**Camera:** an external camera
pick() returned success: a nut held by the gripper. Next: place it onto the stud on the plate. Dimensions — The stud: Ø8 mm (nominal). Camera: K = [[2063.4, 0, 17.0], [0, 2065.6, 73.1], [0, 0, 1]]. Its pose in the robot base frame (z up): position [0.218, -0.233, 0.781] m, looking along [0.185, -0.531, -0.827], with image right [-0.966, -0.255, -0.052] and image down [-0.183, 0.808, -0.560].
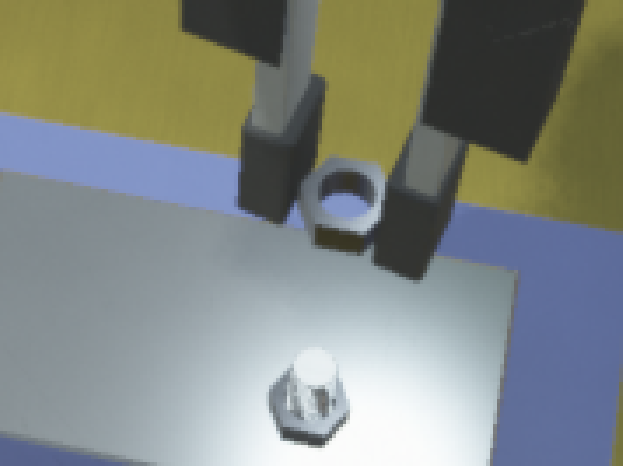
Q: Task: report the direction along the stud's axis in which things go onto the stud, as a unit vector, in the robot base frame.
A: [0.00, 0.00, -1.00]
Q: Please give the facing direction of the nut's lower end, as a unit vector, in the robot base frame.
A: [-0.01, 0.04, -1.00]
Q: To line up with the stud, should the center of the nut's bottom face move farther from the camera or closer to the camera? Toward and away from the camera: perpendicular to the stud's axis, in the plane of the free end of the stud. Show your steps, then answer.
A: Lower end at [344, 217], stud at [315, 367]
Gap along the axis ≈ 45.0 mm
Pushed straight on, it lands at [323, 348]
Its miss has a component of 19.9 px farther from the camera
Scale that way ≈ 5.22 px/mm
Offset = 19.9 / 5.22 = 3.8 mm
Final answer: closer
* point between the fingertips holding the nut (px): [343, 210]
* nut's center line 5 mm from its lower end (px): [346, 200]
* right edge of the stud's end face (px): [337, 371]
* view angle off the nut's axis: 33 degrees
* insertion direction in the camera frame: [0.05, 0.56, 0.83]
